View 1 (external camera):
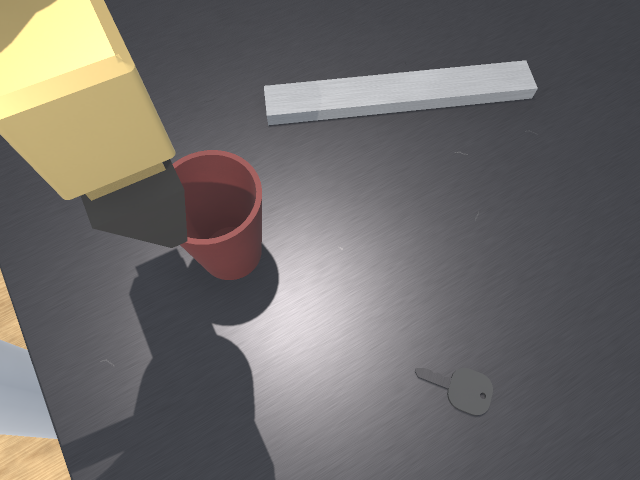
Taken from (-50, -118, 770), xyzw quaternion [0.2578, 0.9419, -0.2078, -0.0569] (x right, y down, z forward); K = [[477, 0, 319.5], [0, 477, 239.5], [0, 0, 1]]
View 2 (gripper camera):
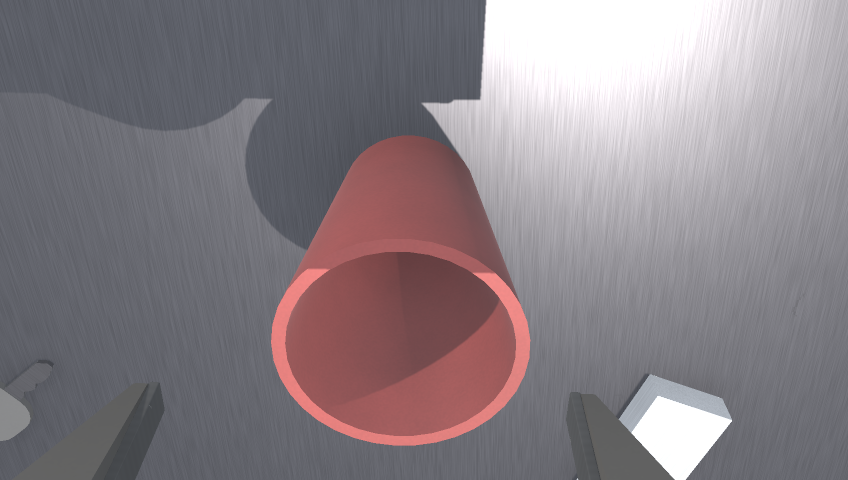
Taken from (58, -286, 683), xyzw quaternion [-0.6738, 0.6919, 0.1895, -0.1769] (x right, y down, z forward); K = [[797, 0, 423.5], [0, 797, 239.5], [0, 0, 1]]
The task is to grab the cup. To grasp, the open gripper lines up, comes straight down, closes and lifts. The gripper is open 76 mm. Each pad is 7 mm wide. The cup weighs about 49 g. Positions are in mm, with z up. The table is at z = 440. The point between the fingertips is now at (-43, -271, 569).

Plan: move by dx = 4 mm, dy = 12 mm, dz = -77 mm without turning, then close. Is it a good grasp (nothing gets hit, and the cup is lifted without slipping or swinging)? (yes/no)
no

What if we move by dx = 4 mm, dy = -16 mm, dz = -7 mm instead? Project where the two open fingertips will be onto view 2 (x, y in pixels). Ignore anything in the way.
(252, 353) and (646, 362)

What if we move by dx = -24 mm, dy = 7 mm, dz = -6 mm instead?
(162, 466) and (524, 475)

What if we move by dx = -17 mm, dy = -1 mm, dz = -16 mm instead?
(202, 406) and (555, 415)

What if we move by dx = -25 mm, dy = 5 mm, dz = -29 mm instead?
(200, 394) and (523, 401)

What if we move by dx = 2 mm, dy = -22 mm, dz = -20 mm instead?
(296, 323) and (662, 332)

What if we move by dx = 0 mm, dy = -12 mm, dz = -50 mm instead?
(272, 256) and (587, 264)
